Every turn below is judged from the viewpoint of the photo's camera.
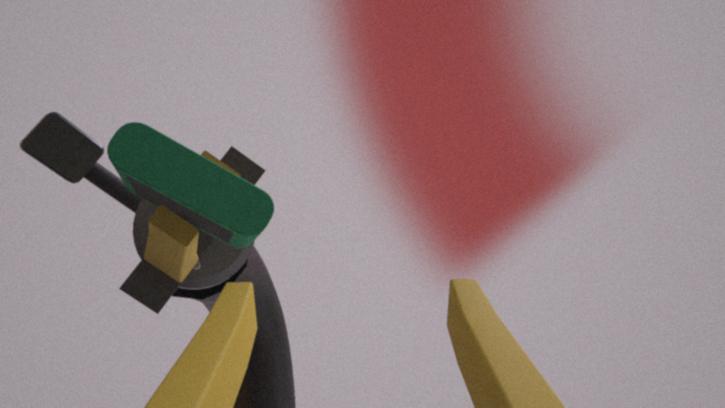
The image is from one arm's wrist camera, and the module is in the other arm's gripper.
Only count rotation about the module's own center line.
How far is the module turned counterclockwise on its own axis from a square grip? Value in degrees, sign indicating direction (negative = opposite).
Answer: +6
